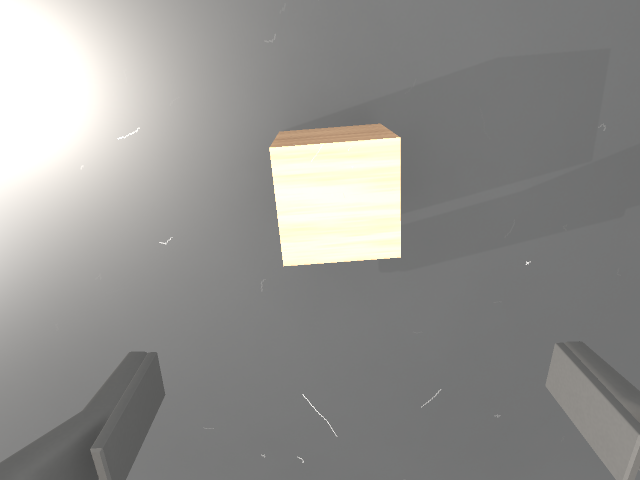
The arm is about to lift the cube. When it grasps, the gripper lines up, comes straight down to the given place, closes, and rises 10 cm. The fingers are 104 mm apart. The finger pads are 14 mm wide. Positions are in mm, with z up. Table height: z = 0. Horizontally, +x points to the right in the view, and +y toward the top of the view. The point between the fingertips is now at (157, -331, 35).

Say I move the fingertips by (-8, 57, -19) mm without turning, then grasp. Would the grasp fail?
No

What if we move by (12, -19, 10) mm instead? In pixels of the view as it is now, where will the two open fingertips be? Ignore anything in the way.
(203, 456) and (598, 446)

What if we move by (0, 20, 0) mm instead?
(150, 308) and (565, 298)

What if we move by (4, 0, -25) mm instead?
(201, 321) and (521, 314)
